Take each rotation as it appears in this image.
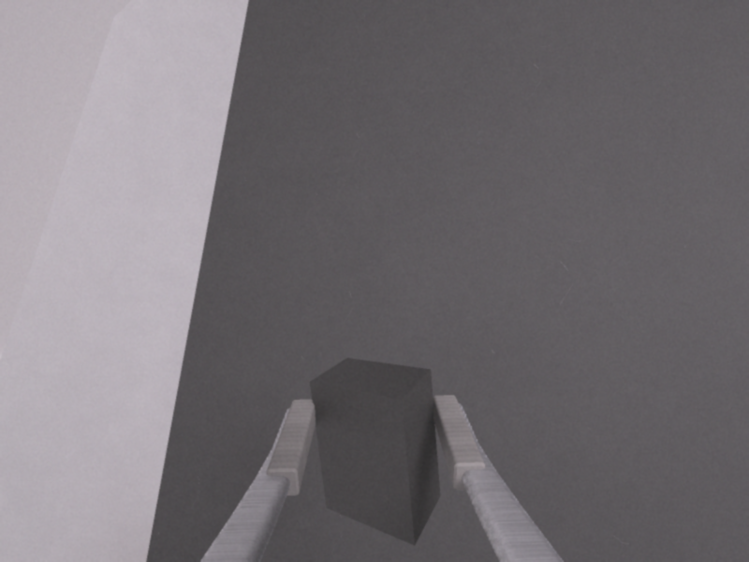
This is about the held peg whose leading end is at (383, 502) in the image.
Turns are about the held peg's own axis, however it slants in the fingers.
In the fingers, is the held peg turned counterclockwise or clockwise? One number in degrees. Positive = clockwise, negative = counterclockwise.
32
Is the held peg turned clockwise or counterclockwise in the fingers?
Clockwise
